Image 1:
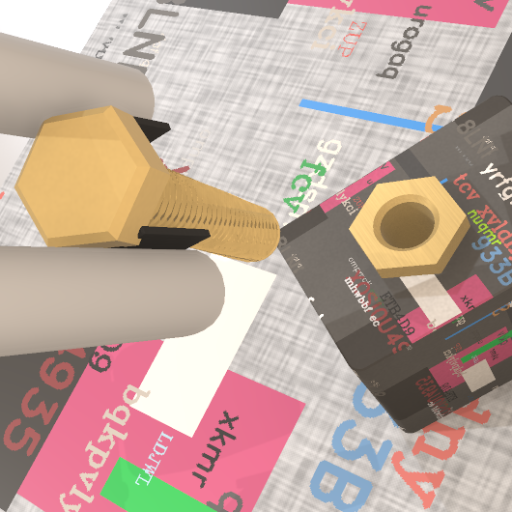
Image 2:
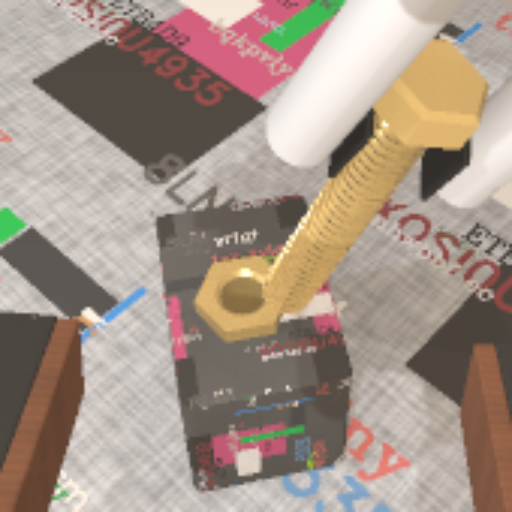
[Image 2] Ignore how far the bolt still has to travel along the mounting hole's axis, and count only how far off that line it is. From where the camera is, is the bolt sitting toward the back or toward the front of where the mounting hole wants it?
front

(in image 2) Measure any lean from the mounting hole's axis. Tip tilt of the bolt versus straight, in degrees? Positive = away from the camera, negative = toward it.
+6°

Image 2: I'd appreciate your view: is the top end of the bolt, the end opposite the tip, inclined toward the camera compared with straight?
Yes

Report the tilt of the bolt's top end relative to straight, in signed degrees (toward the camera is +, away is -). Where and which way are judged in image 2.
+6°

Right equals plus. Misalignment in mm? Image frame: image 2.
10.3 mm

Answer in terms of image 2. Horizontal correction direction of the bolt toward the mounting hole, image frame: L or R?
L

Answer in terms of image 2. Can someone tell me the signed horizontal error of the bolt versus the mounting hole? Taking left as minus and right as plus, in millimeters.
+10.3 mm

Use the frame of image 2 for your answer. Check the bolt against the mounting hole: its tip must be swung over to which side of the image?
Right

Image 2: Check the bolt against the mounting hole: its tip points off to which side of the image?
Left
